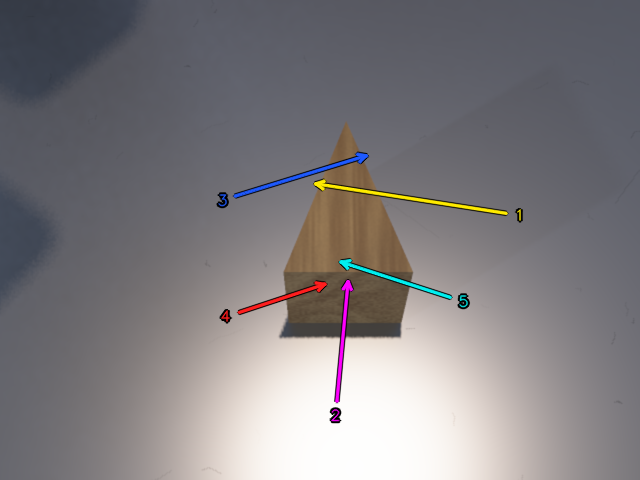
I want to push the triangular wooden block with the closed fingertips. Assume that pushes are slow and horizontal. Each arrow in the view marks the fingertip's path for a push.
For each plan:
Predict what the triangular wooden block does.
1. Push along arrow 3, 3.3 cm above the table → It slides, and turns clockwise by about 30° (seen from above).
